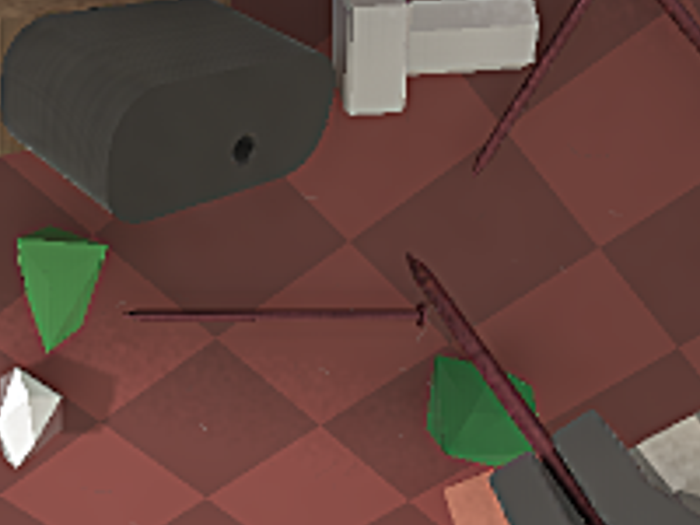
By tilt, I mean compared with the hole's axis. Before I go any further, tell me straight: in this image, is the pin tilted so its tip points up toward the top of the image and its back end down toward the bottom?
Yes

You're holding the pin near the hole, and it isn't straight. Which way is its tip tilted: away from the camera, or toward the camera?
away

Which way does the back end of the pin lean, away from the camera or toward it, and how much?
Toward the camera, 9 degrees.

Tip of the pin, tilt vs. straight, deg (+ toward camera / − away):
-9°

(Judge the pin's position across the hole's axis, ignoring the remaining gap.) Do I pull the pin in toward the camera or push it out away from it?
Pull it in toward the camera, 6.3 mm.

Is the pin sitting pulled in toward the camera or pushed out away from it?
Pushed out away from the camera, 6.3 mm.

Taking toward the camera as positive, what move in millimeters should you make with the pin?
6.3 mm
